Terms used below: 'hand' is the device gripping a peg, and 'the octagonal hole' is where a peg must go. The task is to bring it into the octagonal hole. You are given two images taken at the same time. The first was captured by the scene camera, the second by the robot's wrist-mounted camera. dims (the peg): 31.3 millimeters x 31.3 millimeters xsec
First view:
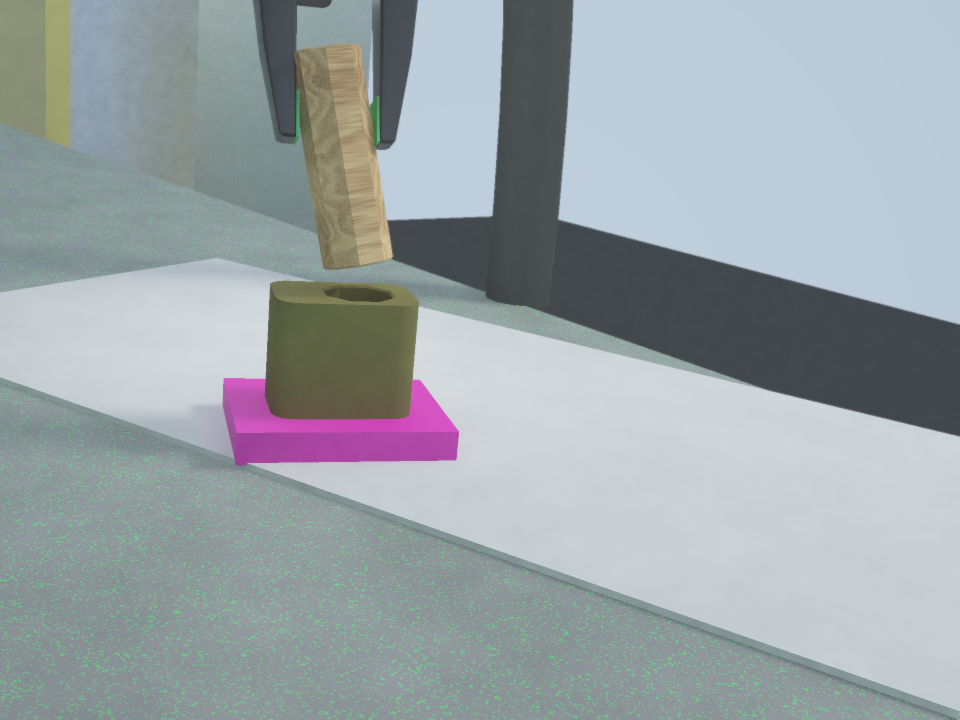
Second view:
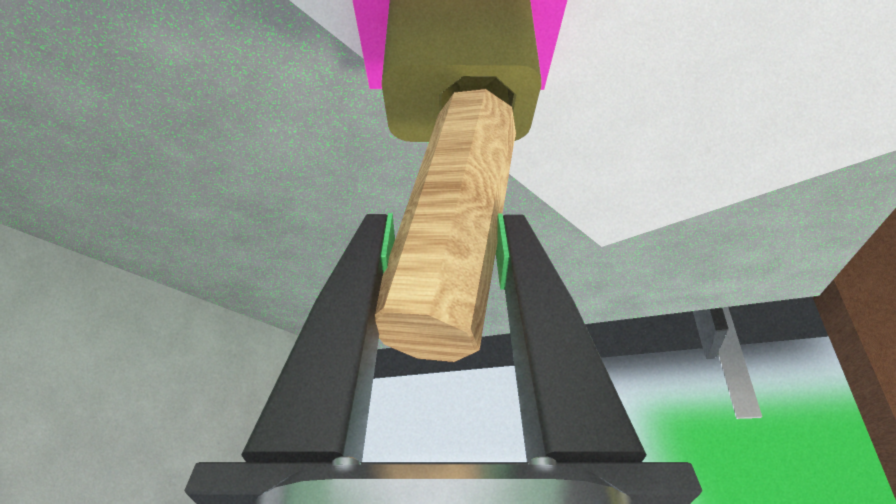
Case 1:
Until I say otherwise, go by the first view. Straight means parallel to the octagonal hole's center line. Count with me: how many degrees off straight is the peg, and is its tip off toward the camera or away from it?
6 degrees, toward the camera.
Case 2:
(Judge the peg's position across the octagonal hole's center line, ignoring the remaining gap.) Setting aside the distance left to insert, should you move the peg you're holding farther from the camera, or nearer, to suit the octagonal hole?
Nearer
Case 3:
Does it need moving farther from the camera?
No.
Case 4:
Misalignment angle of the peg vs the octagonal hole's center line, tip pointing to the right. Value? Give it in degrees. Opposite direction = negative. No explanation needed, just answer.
13
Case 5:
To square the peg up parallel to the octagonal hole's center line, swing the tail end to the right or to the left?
Right
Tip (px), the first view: [358, 264]
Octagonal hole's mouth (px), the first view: [358, 293]
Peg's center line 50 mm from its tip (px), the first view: [341, 160]
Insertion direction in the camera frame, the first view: [-0.10, 0.96, 0.27]
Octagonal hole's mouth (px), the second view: [476, 106]
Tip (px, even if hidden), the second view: [477, 122]
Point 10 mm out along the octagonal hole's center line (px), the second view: [477, 123]
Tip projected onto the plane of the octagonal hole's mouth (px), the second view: [476, 99]
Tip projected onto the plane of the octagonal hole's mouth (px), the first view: [356, 291]
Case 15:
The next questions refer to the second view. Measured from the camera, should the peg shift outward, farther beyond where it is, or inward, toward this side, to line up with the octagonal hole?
Outward
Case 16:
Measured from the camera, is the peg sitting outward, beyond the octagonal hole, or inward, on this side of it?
Inward
